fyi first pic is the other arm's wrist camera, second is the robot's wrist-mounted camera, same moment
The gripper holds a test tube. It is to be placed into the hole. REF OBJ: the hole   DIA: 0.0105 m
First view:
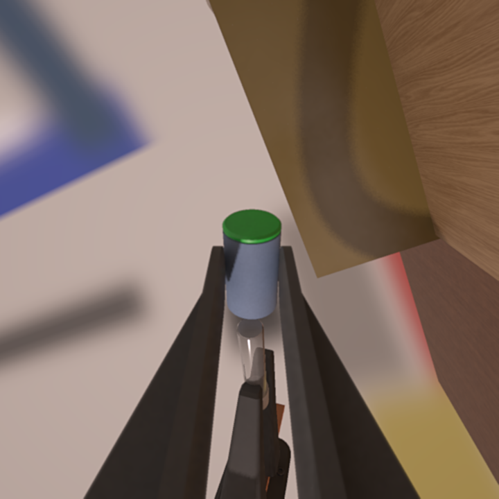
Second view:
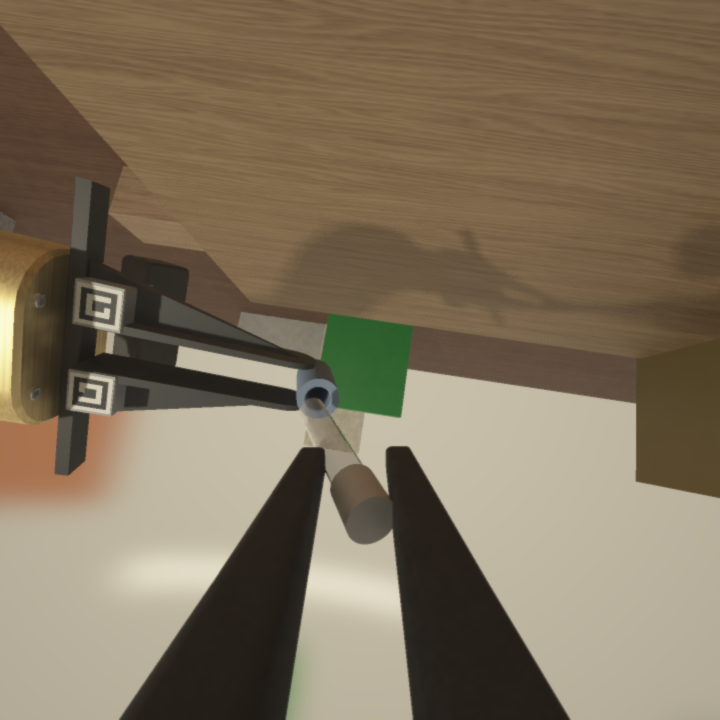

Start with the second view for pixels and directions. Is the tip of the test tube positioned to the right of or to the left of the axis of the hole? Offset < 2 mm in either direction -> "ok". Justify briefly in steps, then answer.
Tip at (311, 409), hole at (318, 399)
Gap along the axis ≈ 10.3 mm
Pushed straight in, it lands at (310, 399)
Its miss has a component of 7.7 px to the left
Scale that way ≈ 2.43 px/mm
Offset = 7.7 / 2.43 = 3.2 mm
Answer: left
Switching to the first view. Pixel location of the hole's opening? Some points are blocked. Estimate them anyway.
(252, 300)
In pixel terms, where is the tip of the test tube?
(250, 327)
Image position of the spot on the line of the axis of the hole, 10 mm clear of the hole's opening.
(252, 320)
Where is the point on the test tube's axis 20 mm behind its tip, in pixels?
(252, 354)
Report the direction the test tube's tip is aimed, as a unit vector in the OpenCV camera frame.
[-0.05, -0.72, -0.69]
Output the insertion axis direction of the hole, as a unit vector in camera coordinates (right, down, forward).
[0.00, -0.82, -0.58]
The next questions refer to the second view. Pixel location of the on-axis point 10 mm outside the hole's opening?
(319, 408)
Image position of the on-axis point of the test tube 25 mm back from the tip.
(327, 438)
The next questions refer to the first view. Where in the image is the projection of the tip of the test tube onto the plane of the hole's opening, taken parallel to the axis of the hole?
(250, 306)
